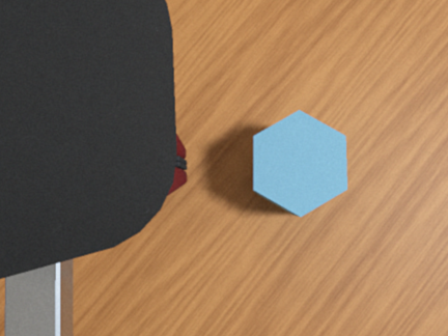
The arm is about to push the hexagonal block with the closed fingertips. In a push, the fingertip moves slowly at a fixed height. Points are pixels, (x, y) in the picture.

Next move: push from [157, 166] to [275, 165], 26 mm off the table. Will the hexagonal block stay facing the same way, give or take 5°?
Yes
